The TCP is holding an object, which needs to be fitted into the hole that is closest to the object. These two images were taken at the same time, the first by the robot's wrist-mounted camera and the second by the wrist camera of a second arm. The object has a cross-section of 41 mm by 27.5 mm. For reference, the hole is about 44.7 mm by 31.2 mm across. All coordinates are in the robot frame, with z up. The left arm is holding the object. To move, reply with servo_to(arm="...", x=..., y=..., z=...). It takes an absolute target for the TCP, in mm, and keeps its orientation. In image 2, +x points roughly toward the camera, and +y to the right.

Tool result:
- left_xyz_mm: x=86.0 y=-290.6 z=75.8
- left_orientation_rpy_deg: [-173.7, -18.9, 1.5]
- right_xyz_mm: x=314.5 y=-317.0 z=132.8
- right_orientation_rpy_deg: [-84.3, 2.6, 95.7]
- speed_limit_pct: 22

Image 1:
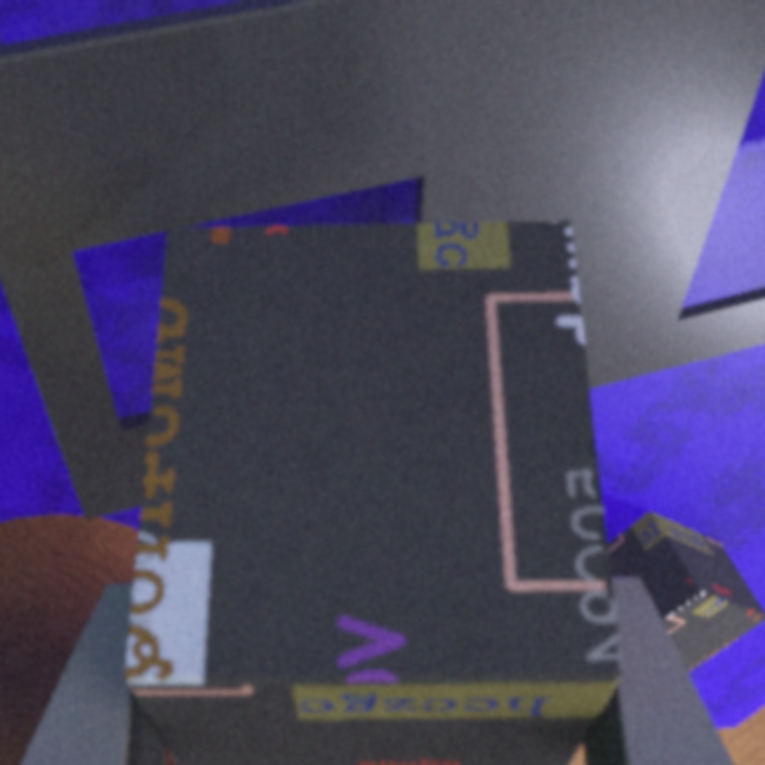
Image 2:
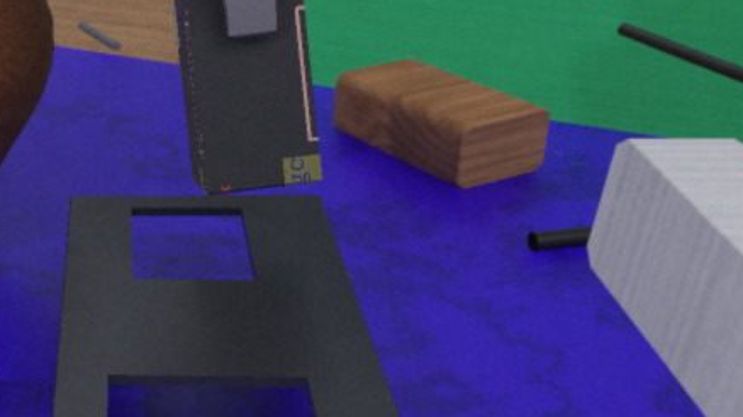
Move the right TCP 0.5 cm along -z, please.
servo_to(arm="right", x=314.5, y=-317.0, z=127.8)
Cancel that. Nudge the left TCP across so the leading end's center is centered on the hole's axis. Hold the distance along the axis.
servo_to(arm="left", x=78.4, y=-305.8, z=75.8)
